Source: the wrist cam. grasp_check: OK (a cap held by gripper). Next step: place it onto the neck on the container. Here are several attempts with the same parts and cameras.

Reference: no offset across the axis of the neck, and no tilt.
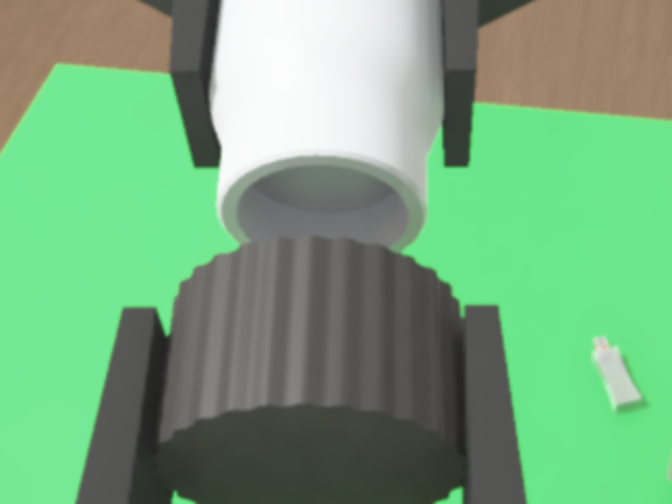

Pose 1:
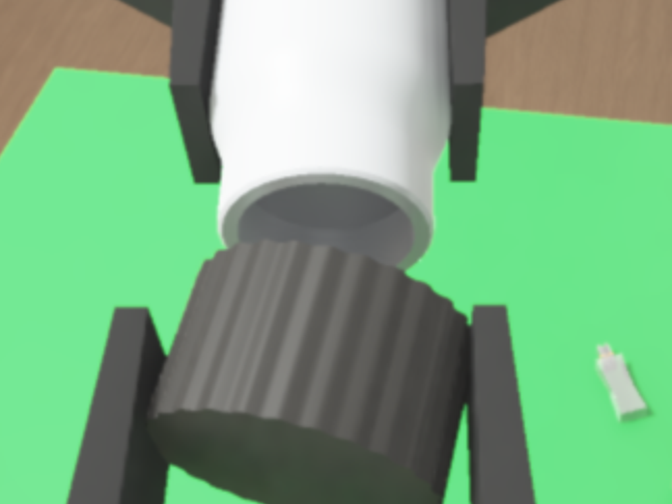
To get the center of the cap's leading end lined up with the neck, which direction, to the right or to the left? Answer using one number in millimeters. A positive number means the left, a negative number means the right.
+1.7
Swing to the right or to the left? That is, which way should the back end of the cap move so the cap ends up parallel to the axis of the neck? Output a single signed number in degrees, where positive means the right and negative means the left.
+13
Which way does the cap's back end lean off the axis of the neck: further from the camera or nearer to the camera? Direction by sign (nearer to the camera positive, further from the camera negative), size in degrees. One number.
-6
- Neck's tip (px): (326, 236)
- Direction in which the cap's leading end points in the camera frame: [0.22, -0.84, 0.49]

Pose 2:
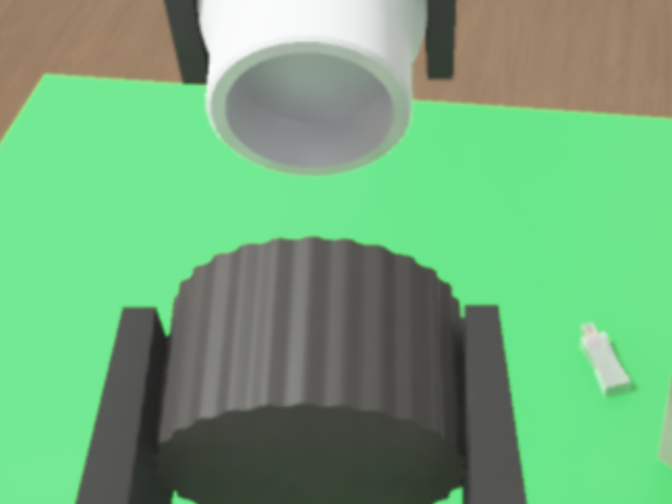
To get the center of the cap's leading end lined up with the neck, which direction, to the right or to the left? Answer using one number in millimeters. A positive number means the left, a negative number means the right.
+1.9
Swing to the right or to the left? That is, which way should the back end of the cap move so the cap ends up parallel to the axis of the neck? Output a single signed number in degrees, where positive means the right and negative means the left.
+1
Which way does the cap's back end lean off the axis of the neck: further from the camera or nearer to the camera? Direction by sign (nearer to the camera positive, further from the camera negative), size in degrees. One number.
-2
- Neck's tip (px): (309, 113)
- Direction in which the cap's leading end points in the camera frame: [-0.01, -0.82, 0.57]

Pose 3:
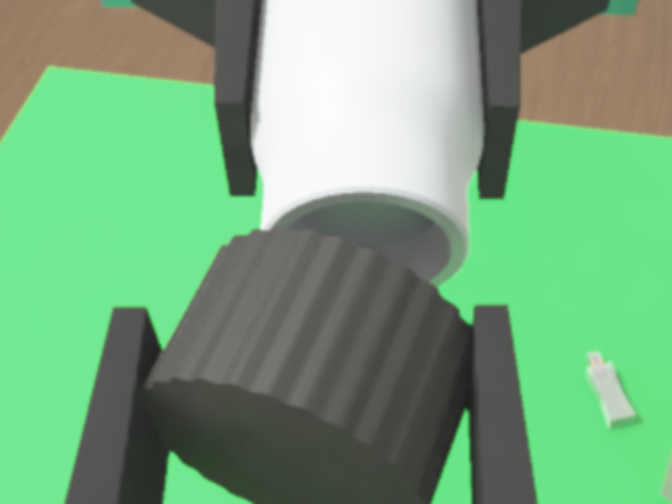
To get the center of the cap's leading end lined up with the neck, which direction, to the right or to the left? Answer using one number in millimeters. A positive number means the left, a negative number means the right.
-2.3
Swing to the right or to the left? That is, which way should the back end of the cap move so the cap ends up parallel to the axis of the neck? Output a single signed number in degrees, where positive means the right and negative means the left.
+20
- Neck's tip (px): (365, 251)
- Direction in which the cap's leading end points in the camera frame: [0.34, -0.77, 0.55]

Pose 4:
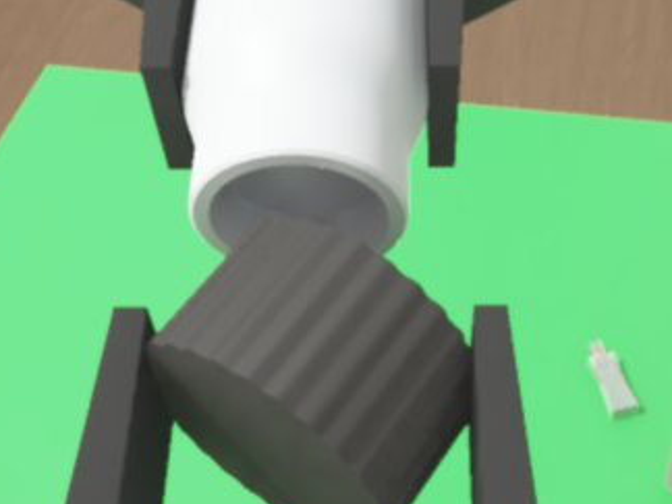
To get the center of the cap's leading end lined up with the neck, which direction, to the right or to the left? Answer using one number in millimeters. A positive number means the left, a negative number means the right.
+8.2
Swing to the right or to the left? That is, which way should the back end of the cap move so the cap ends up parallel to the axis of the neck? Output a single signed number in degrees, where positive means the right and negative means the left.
+33
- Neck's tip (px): (299, 220)
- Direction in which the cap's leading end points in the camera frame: [0.55, -0.68, 0.49]

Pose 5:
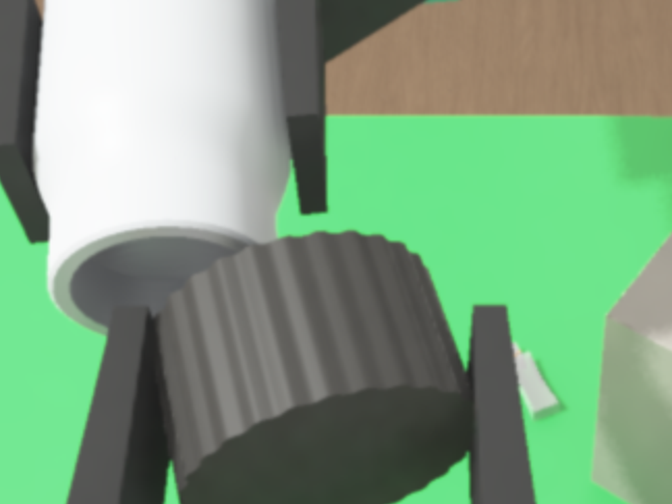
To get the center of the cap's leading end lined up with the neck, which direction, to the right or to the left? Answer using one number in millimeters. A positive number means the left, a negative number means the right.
+15.2
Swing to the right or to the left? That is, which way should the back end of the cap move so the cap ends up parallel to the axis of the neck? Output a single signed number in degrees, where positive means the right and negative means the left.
-9
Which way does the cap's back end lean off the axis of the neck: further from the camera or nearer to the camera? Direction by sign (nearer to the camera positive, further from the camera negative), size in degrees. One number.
+1
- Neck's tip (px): (166, 289)
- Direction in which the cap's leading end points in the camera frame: [-0.29, -0.78, 0.55]

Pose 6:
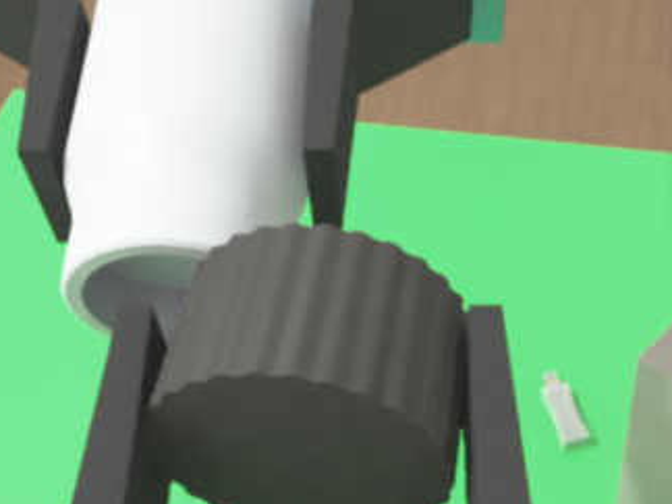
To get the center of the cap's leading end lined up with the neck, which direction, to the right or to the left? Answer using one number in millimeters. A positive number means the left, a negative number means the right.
+19.7
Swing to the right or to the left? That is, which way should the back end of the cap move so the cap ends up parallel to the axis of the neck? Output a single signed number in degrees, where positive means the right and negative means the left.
+9
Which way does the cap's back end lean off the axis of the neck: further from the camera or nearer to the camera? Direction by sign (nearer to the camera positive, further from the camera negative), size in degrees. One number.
+5
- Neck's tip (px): (172, 303)
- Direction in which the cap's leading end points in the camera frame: [0.13, -0.74, 0.66]

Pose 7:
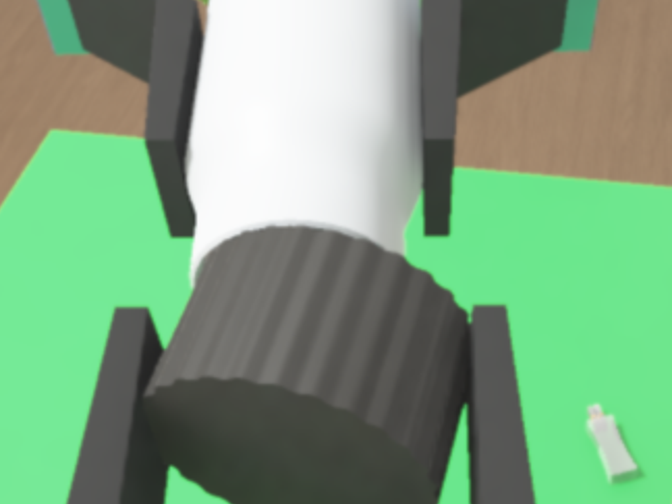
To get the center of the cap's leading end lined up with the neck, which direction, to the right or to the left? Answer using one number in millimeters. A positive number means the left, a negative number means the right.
+5.3
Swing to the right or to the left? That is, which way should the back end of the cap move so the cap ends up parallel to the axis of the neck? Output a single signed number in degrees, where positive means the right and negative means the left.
+15
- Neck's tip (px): (297, 289)
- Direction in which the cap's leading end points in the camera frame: [0.25, -0.75, 0.61]
